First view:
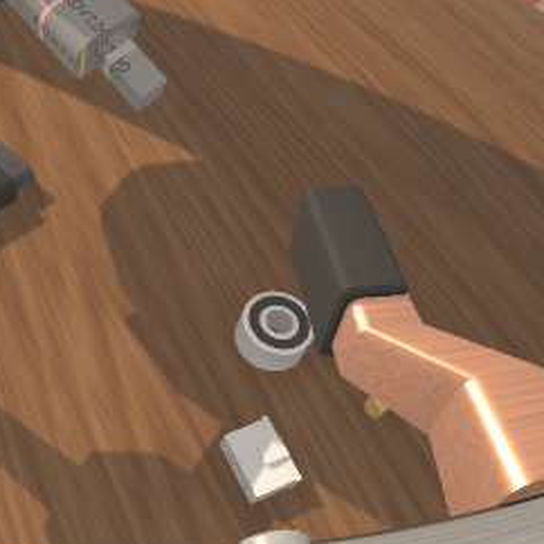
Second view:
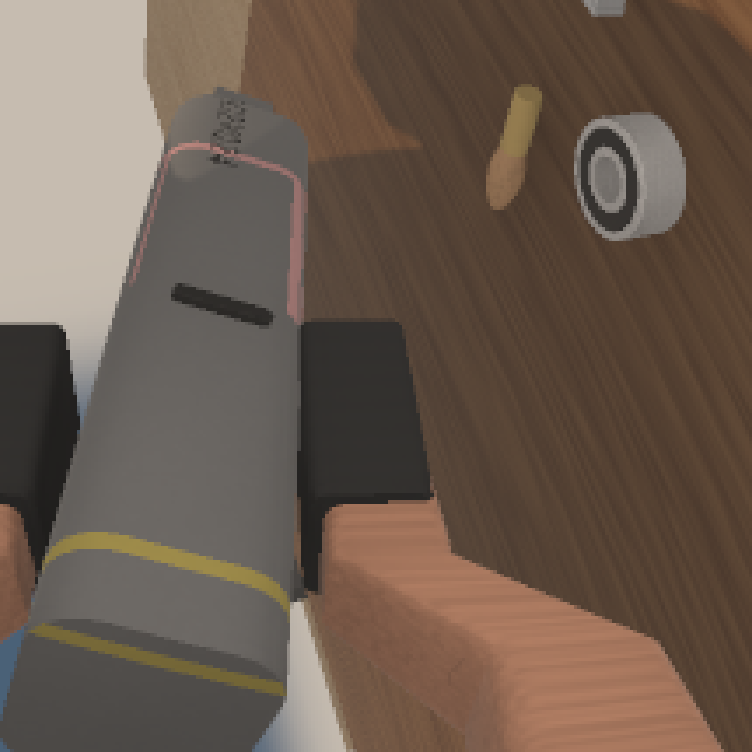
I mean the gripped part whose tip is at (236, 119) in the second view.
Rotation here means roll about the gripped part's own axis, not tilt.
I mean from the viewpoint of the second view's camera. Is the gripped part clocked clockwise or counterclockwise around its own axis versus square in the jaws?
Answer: clockwise
